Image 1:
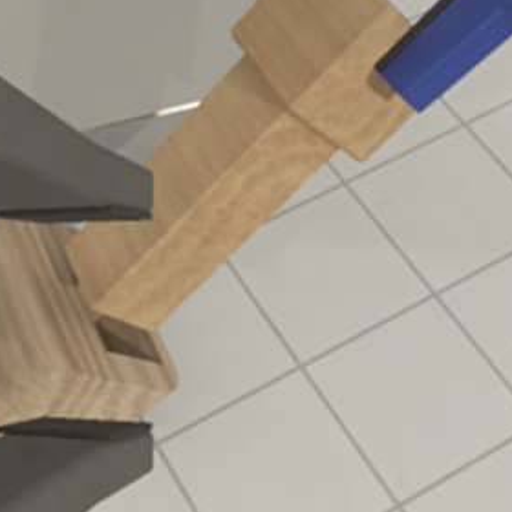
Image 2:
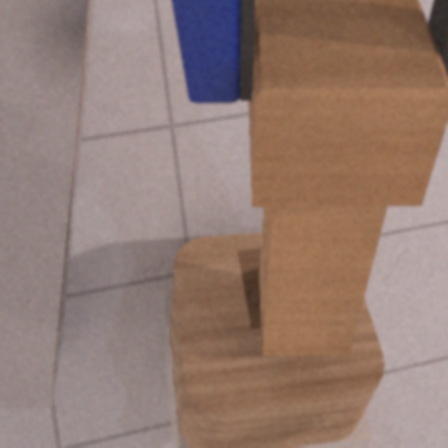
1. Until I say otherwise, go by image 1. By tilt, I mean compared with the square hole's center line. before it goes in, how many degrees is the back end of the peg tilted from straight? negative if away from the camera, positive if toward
-2°
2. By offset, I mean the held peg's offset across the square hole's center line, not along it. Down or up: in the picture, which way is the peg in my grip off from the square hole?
up
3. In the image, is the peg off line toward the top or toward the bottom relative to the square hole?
Toward the top
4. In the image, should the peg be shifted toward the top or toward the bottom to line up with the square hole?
Toward the bottom
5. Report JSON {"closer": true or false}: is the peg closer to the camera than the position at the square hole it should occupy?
{"closer": true}
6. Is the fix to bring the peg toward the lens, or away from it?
Away from the lens, 11.3 mm.
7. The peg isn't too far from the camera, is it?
No, it isn't.
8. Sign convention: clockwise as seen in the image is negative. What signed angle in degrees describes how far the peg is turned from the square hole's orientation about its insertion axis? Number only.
-8
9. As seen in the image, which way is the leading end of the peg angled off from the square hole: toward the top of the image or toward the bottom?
bottom
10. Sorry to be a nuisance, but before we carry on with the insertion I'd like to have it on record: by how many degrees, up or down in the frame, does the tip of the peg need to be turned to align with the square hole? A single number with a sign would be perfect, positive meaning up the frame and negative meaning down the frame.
+5°
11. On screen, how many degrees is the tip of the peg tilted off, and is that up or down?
5°, down
